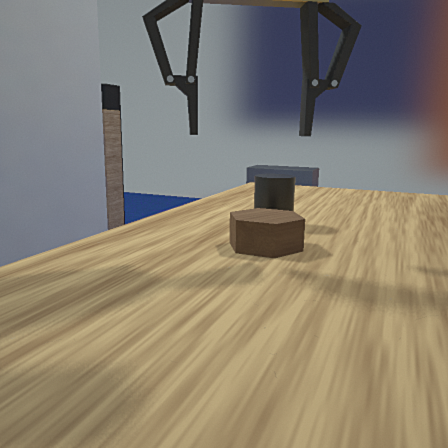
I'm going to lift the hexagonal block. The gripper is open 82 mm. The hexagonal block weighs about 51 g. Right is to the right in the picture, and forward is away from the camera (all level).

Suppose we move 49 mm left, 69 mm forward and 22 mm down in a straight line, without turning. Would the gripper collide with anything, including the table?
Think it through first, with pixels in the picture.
Path of the gripper's tip: (250, 135) to (193, 157)
Height above the table: 96 mm to 74 mm
Nothing is in the way.
Answer: No.
